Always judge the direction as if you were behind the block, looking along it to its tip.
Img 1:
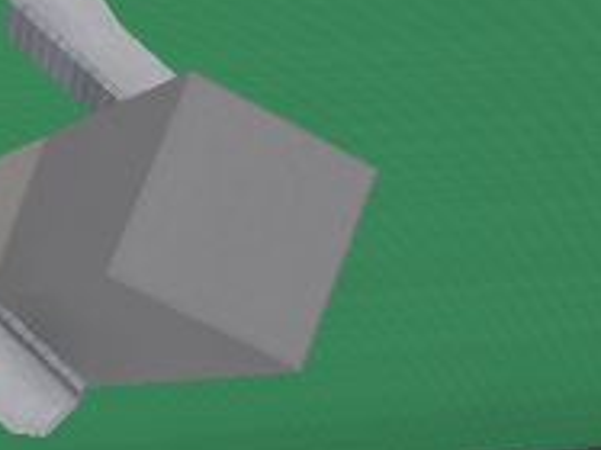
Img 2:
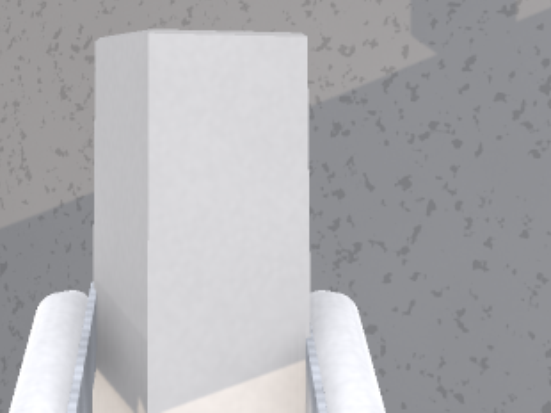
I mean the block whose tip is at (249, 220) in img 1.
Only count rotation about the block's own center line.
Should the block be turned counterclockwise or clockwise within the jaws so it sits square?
Counterclockwise

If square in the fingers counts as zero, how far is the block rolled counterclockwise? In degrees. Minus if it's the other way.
-22.6
